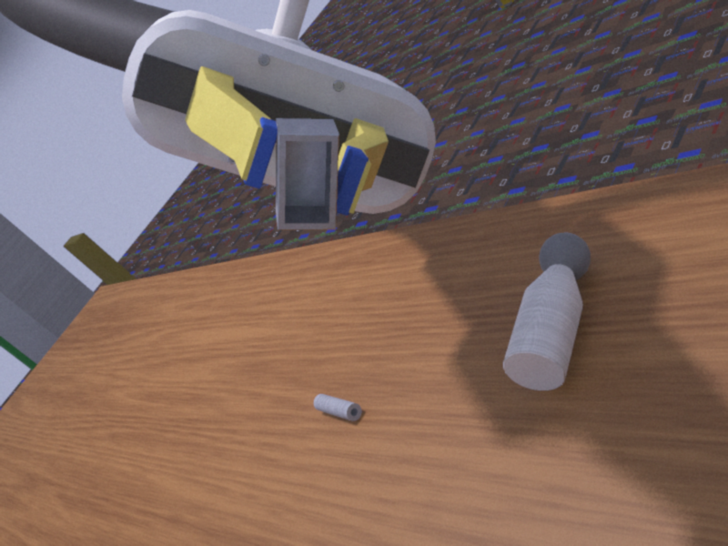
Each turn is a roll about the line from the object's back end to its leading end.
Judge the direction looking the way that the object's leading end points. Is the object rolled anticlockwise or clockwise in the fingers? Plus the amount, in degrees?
18° clockwise
